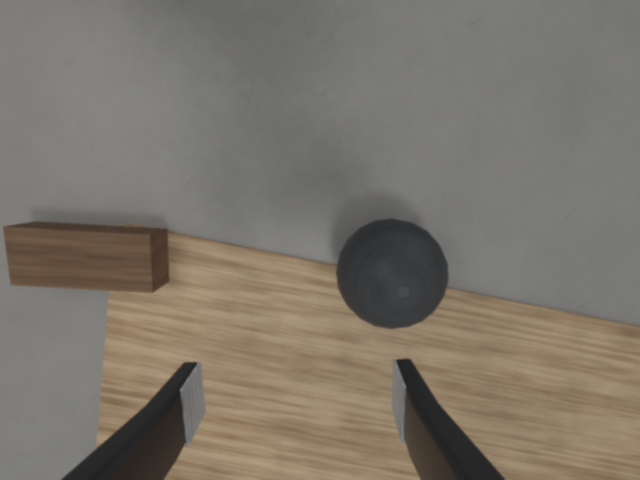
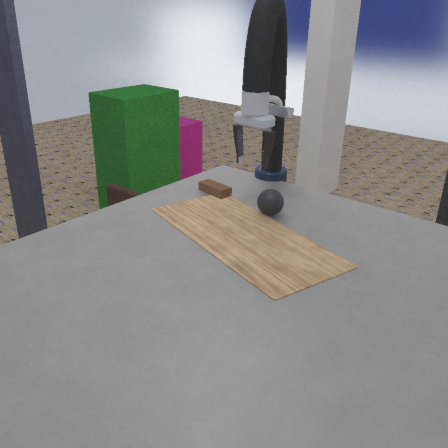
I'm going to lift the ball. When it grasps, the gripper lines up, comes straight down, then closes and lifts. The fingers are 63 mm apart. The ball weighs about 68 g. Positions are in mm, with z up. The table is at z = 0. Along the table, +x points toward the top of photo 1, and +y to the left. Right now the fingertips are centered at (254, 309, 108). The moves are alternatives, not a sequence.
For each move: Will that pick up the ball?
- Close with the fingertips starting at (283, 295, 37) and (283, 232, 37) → Yes
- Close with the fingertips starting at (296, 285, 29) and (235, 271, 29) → Yes
